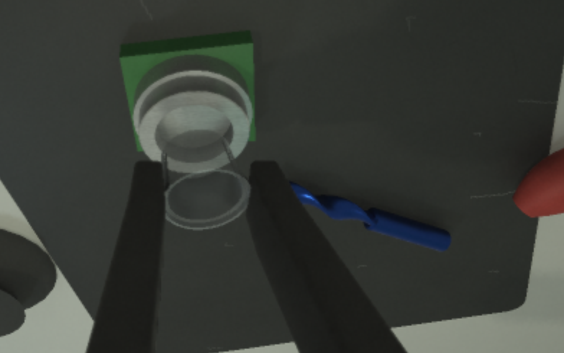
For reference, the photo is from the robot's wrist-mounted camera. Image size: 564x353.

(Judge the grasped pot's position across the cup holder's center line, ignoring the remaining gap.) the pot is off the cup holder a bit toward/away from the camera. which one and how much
toward, 2.3 mm

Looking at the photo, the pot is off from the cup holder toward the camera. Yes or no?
Yes

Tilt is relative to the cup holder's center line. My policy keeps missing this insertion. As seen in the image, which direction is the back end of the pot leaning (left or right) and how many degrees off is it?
Right, 6 degrees

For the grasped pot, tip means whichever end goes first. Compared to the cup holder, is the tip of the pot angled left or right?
Left.

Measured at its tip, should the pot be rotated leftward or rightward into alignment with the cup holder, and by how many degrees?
Rightward, 6°
